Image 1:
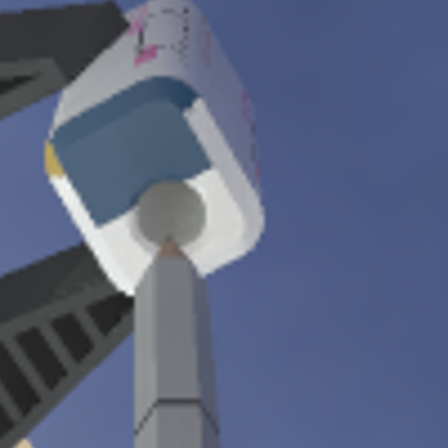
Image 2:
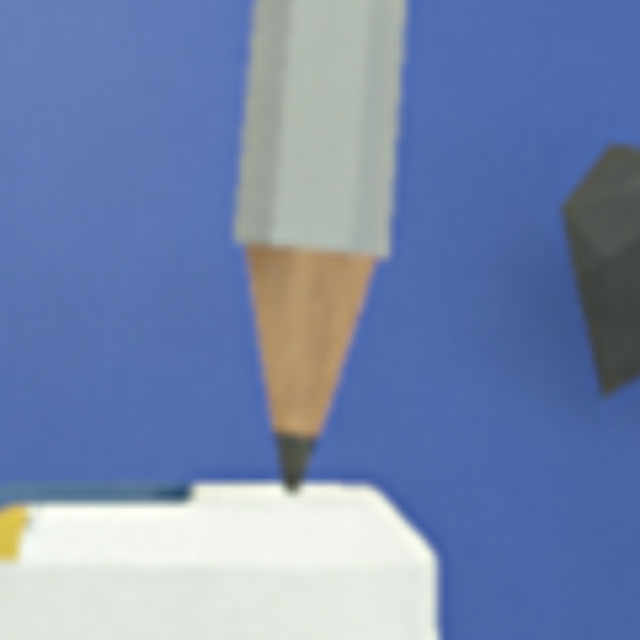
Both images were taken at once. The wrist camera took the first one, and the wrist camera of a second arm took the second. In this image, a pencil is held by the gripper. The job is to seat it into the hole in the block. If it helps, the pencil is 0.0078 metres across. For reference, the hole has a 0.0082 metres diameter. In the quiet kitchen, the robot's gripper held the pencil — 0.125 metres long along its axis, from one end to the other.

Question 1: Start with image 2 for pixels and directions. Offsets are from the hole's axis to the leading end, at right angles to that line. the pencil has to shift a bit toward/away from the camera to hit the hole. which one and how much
away, 1.3 mm
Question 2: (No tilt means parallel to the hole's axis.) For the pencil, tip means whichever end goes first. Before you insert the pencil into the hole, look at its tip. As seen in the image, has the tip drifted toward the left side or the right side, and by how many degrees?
The left side, 6 degrees
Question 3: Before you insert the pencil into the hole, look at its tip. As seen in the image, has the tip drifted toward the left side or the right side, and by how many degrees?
The left side, 6 degrees
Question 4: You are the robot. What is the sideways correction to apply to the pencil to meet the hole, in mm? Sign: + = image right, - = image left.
-2.1 mm
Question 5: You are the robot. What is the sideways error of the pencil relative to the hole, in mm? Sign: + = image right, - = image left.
+2.1 mm
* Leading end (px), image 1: (169, 238)
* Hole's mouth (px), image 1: (171, 217)
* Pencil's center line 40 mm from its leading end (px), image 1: (177, 429)
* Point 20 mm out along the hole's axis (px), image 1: (166, 283)
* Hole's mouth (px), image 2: (248, 495)
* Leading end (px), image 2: (291, 493)
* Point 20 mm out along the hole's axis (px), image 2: (245, 91)
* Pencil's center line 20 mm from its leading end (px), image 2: (323, 86)
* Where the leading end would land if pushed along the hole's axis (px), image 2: (291, 498)
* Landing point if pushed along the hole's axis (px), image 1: (169, 238)
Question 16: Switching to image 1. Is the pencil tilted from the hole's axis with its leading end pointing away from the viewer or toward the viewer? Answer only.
Toward
